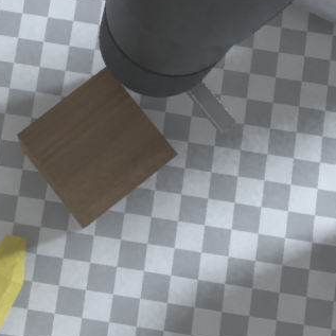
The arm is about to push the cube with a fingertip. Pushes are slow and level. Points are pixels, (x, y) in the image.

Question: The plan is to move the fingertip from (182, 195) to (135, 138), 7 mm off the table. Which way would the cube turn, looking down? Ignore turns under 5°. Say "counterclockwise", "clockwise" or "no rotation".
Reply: counterclockwise
